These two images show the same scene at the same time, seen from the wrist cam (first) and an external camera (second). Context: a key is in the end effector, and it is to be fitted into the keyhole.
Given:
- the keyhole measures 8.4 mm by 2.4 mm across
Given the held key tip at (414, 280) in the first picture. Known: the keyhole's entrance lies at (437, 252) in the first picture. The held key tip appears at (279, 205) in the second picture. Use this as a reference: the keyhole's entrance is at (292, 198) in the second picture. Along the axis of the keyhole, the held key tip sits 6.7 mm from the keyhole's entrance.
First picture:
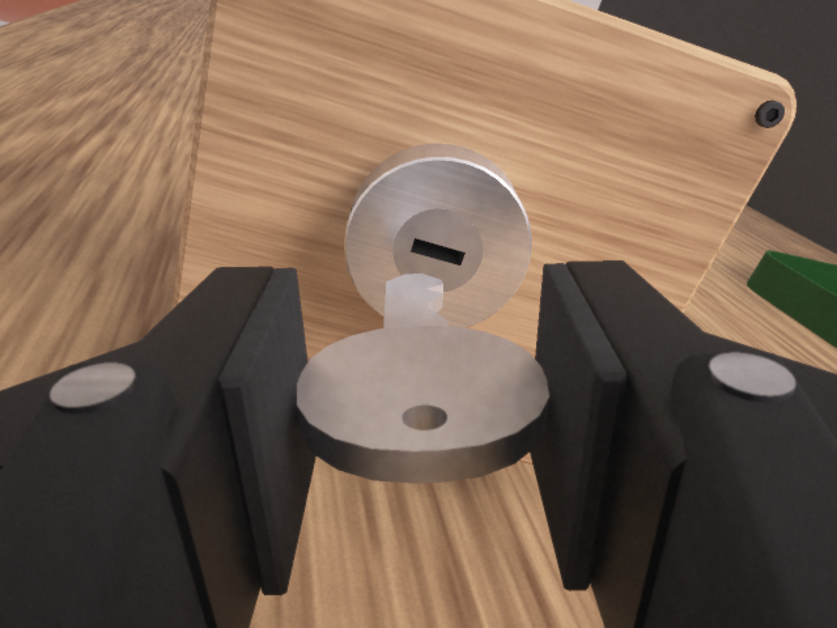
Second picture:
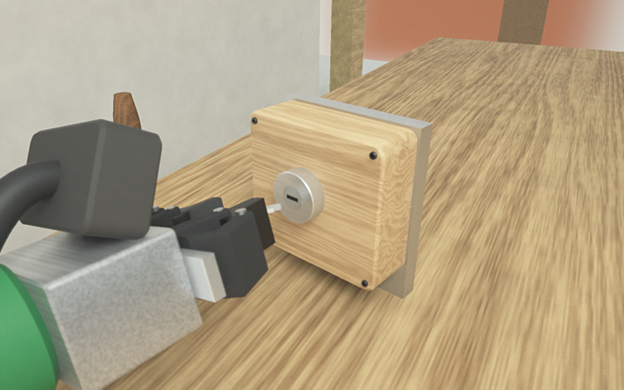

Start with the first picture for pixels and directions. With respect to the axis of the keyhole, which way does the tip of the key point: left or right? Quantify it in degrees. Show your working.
Tip at (414, 280)
30 mm back along its center line: (421, 380)
If it were straight, that would be at (413, 401)
The difference has a component of 8.5 px right
At about 9.64 px/mm, that's 8.5 / 9.64 = 0.9 mm
Its back end leans asin(0.9 / 30) = 2° that way, so its tip points left
=> Left, 2°
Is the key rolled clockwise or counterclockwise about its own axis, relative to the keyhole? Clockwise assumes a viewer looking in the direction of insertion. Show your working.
Across its tip, its midline runs from (406, 280) to (422, 280)
Matched to the keyhole, that would run from (406, 278) to (422, 282)
So it's rolled about 18° counterclockwise
=> Counterclockwise
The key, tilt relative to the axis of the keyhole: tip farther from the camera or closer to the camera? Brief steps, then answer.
If it were straight, the key would be seen about 25° from end-on
It's seen about 20° from end-on
Its back end leans 25 - 20 = 5° closer to the camera, so its tip points farther from the camera
=> Farther
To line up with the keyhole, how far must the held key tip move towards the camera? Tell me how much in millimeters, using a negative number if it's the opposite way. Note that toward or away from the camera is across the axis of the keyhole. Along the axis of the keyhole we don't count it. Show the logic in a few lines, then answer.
The first picture: tip at (414, 280), keyhole at (437, 252)
The second picture: tip at (279, 205), keyhole at (292, 198)
Let g be the gap along the axis, d the offset away from the first picture's camera, and s the offset to the right in the first picture
s ≈ -3.8 mm
In the first picture it looks 3.9 mm out along the axis: 0.38 g + 0.92 d + 0.05 s = 3.9
In the second picture it looks 7.8 mm out along the axis: 0.75 g + 0.19 d - 0.63 s = 7.8
Solving: g = 6.8 mm, d = 1.6 mm
=> +1.6
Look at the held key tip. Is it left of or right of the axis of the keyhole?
Left
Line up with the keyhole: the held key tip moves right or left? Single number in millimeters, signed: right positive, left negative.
+3.8
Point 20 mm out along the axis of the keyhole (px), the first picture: (443, 311)
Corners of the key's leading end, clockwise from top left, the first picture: (405, 273), (422, 273), (422, 287), (406, 287)
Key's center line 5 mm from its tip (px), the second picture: (273, 208)
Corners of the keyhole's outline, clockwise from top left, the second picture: (286, 194), (298, 198), (298, 202), (286, 198)
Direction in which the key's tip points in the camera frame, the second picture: [0.65, -0.24, 0.72]
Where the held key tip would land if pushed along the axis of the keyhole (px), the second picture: (288, 201)
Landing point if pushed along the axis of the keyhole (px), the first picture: (414, 262)
